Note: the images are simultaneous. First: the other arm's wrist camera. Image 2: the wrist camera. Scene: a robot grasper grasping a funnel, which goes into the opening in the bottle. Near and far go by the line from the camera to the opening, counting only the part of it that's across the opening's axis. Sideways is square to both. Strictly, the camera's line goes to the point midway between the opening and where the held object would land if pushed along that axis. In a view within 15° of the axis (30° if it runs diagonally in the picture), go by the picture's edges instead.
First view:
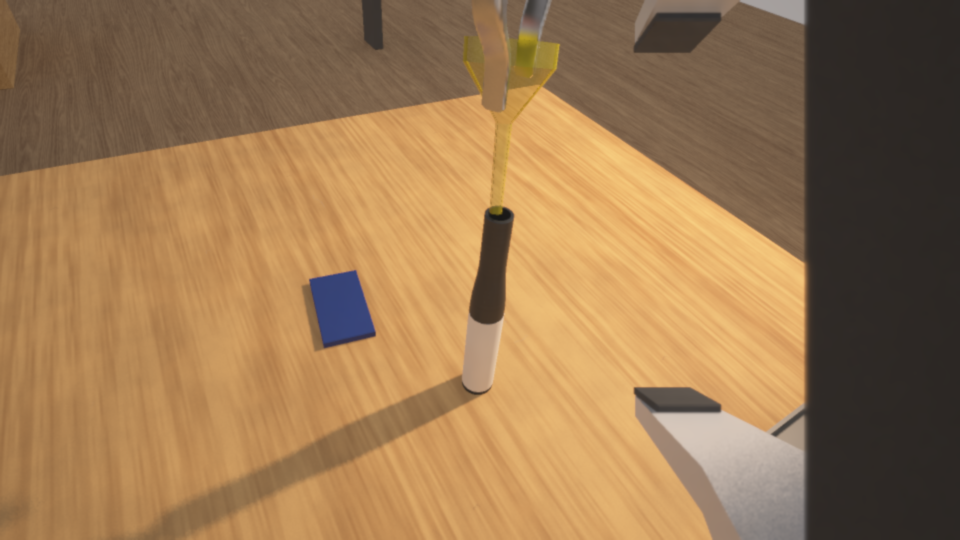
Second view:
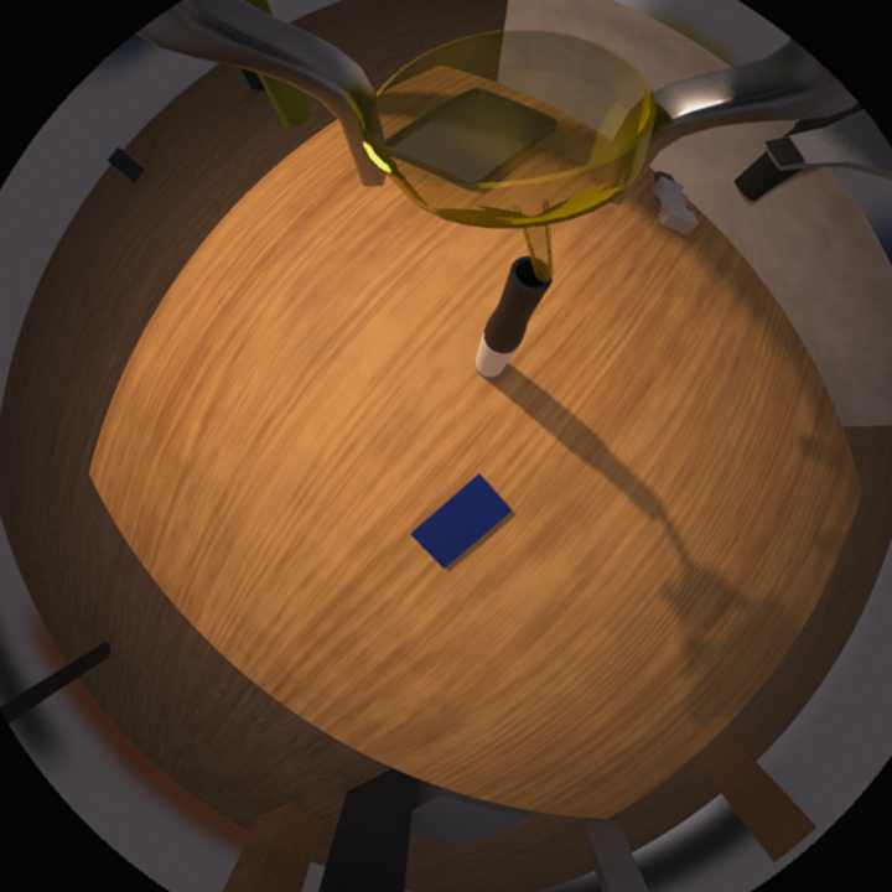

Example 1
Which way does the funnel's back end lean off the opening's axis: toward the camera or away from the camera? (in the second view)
Toward
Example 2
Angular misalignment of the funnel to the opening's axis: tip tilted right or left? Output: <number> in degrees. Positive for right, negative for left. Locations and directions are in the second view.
14
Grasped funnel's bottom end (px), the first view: [495, 212]
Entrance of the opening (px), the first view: [499, 213]
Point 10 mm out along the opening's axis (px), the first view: [501, 197]
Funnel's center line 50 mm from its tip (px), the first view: [505, 106]
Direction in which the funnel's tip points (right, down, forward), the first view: [-0.08, 0.92, 0.38]
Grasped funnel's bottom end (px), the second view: [544, 273]
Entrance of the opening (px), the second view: [532, 273]
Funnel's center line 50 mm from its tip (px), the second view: [527, 187]
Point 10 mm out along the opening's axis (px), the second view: [538, 259]
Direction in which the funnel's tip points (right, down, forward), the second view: [0.30, -0.14, 0.94]
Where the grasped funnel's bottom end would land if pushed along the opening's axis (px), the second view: [542, 277]
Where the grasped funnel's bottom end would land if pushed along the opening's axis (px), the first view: [494, 217]
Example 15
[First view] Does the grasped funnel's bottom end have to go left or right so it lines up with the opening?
Right
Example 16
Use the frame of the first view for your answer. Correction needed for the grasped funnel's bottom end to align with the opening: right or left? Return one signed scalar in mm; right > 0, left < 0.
2.1
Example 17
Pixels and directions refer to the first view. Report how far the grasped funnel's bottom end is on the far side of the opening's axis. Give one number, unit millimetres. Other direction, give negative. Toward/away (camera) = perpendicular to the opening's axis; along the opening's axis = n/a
-3.2
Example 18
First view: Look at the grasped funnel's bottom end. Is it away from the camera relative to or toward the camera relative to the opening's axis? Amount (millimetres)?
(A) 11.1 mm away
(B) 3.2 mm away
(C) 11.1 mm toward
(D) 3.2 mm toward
D
